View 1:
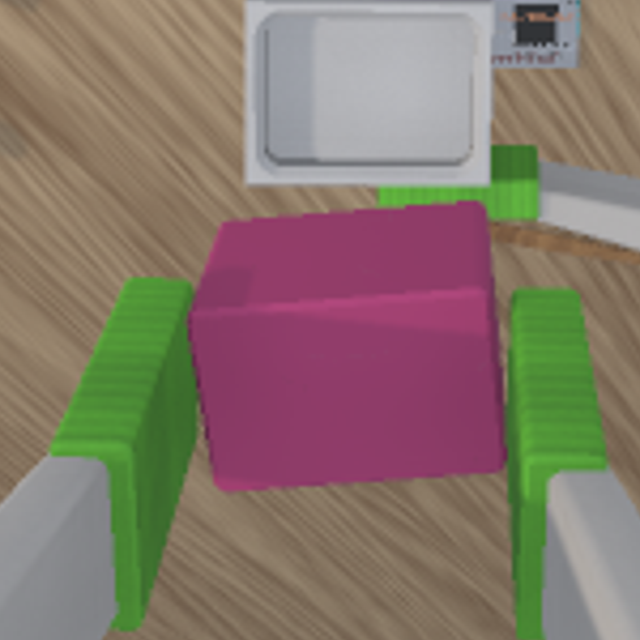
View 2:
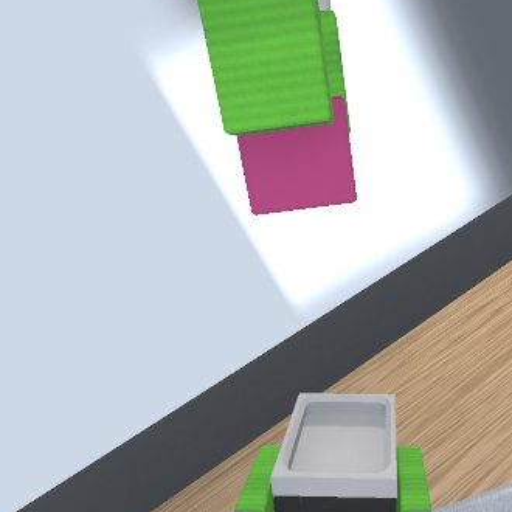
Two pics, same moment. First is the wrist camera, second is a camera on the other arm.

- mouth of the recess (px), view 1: (369, 95)
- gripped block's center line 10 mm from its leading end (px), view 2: (301, 162)
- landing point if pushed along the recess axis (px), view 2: (319, 428)

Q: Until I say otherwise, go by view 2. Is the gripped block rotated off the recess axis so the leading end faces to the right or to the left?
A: right
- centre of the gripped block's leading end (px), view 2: (308, 203)
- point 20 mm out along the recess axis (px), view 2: (339, 370)

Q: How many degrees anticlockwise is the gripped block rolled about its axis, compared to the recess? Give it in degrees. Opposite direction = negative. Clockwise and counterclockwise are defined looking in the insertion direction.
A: +6.8
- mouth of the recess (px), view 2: (341, 429)
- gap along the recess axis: 67 mm

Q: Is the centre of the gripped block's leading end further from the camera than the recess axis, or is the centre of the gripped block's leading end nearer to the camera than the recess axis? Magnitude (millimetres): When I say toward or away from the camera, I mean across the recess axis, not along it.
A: further, 1 mm

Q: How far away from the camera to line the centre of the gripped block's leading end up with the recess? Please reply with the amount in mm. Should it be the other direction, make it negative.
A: -1
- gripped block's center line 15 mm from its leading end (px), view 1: (353, 361)

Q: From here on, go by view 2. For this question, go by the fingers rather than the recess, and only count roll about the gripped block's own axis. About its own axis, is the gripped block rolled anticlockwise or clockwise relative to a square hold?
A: anticlockwise
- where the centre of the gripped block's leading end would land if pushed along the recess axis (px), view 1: (367, 131)

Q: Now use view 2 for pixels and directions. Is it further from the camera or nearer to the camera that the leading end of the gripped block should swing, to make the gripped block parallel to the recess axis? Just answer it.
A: further

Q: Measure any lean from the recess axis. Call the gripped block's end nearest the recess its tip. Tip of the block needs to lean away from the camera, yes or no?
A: Yes
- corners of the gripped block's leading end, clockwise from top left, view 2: (254, 215), (271, 204), (349, 194), (354, 202)
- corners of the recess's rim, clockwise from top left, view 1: (263, 19), (476, 21), (472, 169), (264, 169)
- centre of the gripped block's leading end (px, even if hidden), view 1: (361, 292)
